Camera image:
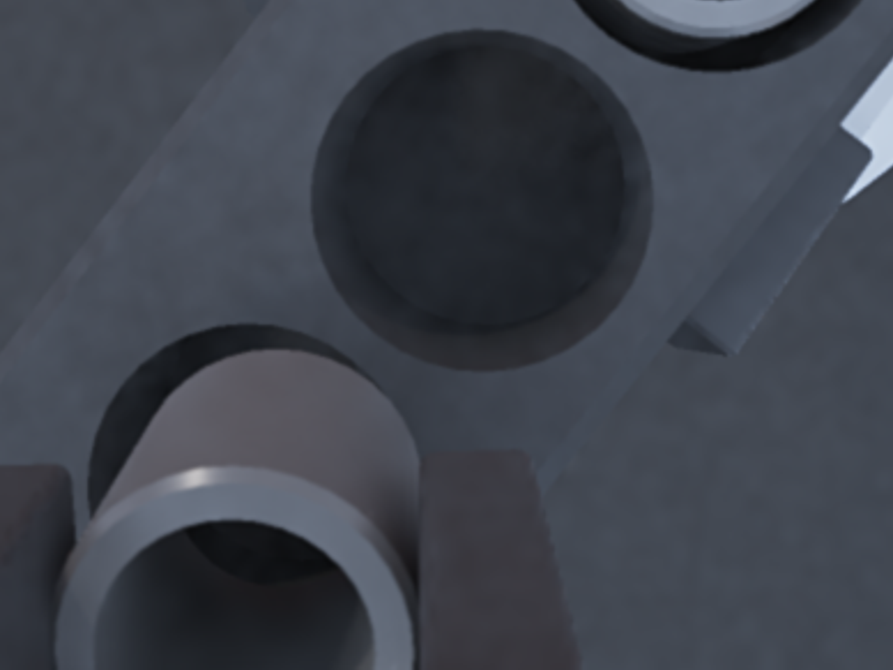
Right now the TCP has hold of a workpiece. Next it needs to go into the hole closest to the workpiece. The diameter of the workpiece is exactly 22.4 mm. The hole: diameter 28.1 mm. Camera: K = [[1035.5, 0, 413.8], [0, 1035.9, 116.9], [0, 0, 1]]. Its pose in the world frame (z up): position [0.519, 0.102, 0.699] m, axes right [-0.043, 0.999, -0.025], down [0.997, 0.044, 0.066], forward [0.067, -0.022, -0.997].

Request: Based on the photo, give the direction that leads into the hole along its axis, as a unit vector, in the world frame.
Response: [0.07, 0.06, -1.00]
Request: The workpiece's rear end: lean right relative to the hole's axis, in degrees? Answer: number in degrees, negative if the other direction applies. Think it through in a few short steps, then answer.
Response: Leading end at (279, 487)
20 mm back along its center line: (235, 649)
If it were straight, that would be at (206, 607)
The difference has a component of 27.5 px right
At about 16.65 px/mm, that's 27.5 / 16.65 = 1.7 mm
Its rear end leans asin(1.7 / 20) = 5° that way, so its leading end points left
Answer: +5
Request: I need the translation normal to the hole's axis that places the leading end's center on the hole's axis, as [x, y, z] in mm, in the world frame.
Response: [2.5, -3.4, 0.0]
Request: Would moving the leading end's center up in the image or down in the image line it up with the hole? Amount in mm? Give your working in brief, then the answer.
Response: Leading end at (279, 487), hole at (250, 491)
Gap along the axis ≈ 5.1 mm
Pushed straight in, it lands at (292, 465)
Its miss has a component of 27.6 px up in the image
Scale that way ≈ 12.03 px/mm
Offset = 27.6 / 12.03 = 2.3 mm
Answer: Down, 2.3 mm
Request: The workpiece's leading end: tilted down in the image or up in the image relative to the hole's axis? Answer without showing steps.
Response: Up
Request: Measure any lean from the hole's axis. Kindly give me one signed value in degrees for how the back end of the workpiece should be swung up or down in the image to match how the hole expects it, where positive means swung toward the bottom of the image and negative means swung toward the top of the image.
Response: -7°
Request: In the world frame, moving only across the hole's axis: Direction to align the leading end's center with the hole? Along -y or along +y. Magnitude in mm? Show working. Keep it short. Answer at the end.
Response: Move right ≈ -3.5 mm, along [-0.05, 1.00, 0.06]
Move down in the image ≈ 2.3 mm, along [1.00, 0.04, 0.07]
y: -3.5 × 1.0 + 2.3 × 0.04 = -3.4 mm
Answer: -y, 3.4 mm
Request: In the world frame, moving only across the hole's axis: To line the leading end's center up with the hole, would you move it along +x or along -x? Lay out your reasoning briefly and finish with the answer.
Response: Move right ≈ -3.5 mm, along [-0.05, 1.00, 0.06]
Move down in the image ≈ 2.3 mm, along [1.00, 0.04, 0.07]
x: -3.5 × -0.05 + 2.3 × 1.0 = 2.5 mm
Answer: +x
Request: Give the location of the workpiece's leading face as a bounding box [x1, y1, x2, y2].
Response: [136, 349, 421, 620]
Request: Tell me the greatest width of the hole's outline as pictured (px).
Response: 340 px
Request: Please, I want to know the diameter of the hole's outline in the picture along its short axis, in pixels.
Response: 326 px
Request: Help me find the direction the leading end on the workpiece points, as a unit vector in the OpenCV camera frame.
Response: [0.00, -0.12, 0.99]
